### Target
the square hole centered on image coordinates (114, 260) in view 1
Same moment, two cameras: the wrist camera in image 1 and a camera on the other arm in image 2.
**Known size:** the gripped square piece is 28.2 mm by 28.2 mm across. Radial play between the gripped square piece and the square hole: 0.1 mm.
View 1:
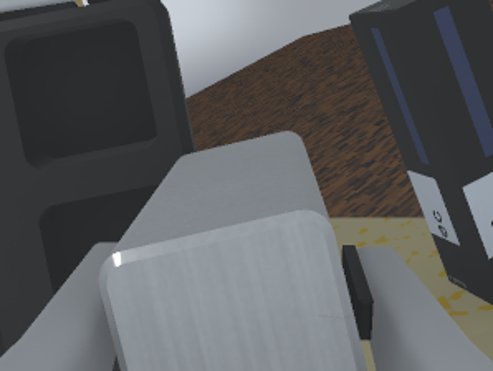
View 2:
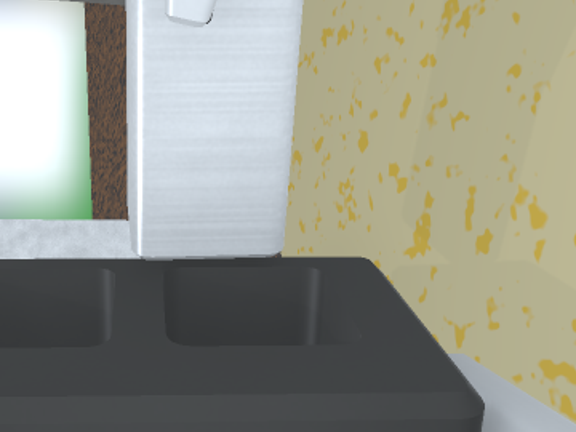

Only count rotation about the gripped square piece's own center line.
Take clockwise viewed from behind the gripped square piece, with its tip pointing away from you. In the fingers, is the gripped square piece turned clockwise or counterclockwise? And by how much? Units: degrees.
Counterclockwise, 15°
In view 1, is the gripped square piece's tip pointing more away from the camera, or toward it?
Away
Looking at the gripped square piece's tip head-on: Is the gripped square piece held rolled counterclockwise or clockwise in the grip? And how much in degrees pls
Clockwise, 15°
